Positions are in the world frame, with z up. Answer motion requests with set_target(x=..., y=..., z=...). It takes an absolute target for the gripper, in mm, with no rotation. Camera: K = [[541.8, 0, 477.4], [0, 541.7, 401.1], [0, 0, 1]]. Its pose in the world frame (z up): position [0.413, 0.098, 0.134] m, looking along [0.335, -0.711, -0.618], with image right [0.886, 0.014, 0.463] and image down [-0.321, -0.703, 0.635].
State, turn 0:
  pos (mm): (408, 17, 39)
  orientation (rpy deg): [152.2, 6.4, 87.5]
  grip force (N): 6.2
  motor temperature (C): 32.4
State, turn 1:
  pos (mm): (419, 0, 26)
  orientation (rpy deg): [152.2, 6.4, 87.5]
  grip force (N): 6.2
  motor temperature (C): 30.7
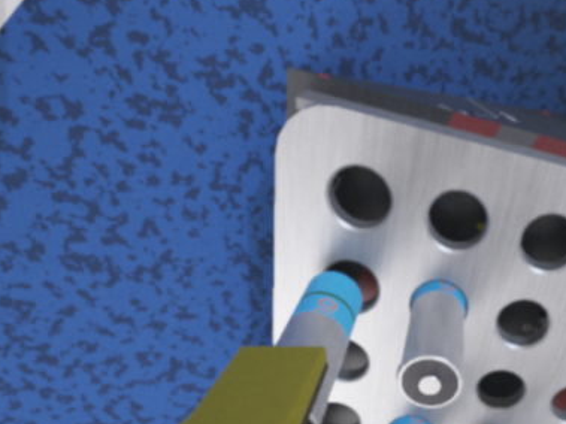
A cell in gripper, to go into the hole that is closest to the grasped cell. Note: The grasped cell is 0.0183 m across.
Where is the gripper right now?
(419, 0, 26)
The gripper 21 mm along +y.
set_target(x=419, y=21, z=26)
